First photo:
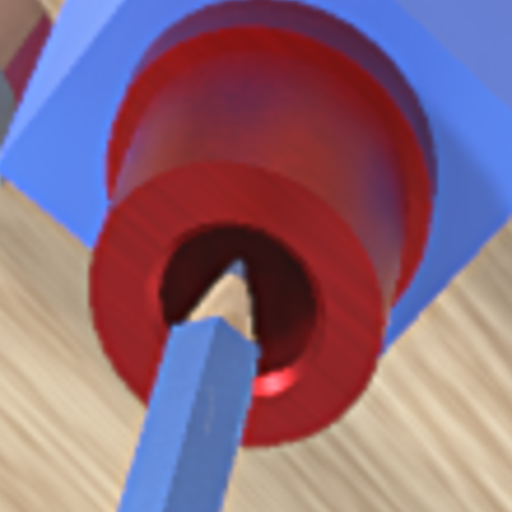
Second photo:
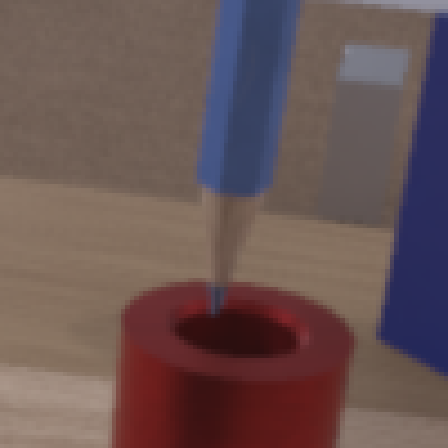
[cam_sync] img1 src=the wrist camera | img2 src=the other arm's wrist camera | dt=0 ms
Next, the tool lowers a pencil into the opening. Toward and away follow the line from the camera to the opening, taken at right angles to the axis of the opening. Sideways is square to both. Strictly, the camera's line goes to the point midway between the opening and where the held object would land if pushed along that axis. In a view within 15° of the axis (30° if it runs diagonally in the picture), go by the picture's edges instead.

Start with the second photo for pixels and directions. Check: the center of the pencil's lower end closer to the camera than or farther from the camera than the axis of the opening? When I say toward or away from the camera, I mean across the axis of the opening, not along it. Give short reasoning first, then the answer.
The second photo: leading end at (214, 312), opening at (237, 327)
The first photo: leading end at (239, 266), opening at (236, 310)
Let g be the gap along the axis, d the offset away from the second photo's camera, and s the offset to the right in the second photo
s ≈ -2.6 mm
In the second photo it looks 1.3 mm out along the axis: 0.91 g + 0.41 d = 1.3
In the first photo it looks -3.2 mm out along the axis: 0.47 g - 0.75 d + 0.46 s = -3.2
Solving: g = 0.2 mm, d = 2.8 mm
Answer: Farther

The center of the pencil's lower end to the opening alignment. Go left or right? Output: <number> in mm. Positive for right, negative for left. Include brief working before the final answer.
Leading end at (214, 312), opening at (237, 327)
Gap along the axis ≈ 0.2 mm
Pushed straight in, it lands at (214, 313)
Its miss has a component of 24.8 px left
Scale that way ≈ 9.59 px/mm
Offset = 24.8 / 9.59 = 2.6 mm
Answer: 2.6
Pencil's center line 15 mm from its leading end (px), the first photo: (211, 363)
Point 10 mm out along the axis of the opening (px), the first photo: (220, 370)
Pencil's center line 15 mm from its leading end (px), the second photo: (234, 178)
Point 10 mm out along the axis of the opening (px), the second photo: (249, 237)
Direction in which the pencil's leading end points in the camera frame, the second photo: [-0.08, 0.84, 0.54]
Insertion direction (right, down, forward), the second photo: [-0.06, 0.86, 0.51]
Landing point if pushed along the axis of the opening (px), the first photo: (239, 265)

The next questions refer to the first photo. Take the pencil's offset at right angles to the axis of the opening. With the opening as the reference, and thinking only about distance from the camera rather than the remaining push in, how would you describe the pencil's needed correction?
Further from the camera

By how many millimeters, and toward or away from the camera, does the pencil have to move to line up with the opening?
3.8 mm away from the camera.
